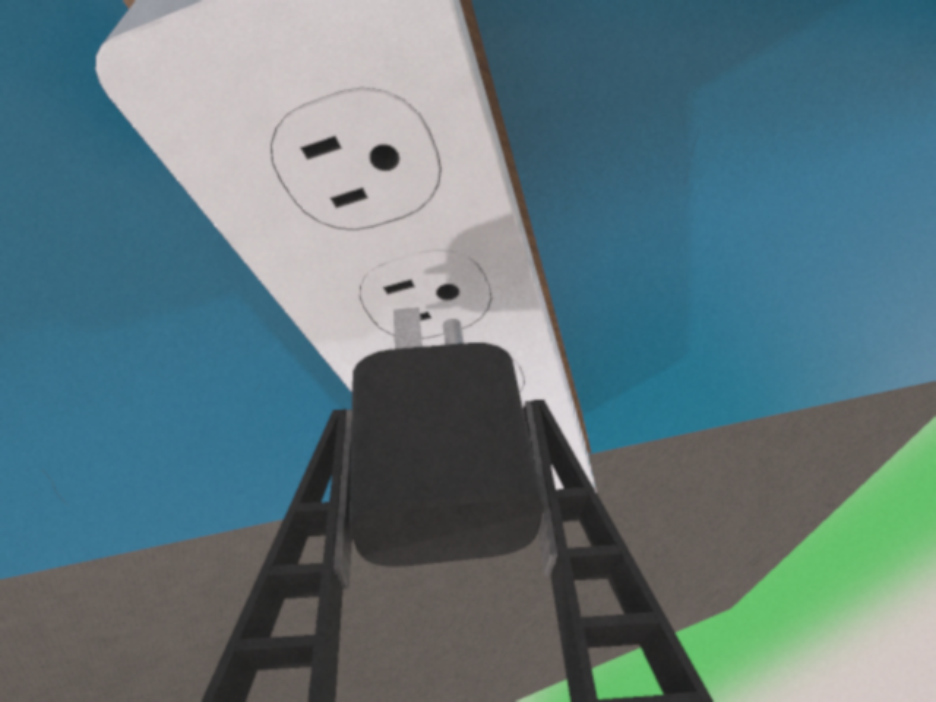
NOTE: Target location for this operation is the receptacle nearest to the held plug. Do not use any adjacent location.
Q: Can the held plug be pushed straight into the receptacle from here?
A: No. Roll the held plug 17° counterclockwise, as seen from its back end. Then guide it straight in.
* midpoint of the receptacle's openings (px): (426, 298)
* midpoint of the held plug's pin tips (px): (428, 325)
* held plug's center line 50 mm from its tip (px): (446, 513)
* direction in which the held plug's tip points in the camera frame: [-0.11, -0.76, 0.64]
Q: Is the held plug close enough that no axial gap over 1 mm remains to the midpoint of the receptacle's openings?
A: no
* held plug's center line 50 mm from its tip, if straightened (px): (437, 515)
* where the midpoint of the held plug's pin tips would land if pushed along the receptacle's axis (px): (427, 297)
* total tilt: 2°
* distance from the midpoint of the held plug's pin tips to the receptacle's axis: 0 mm
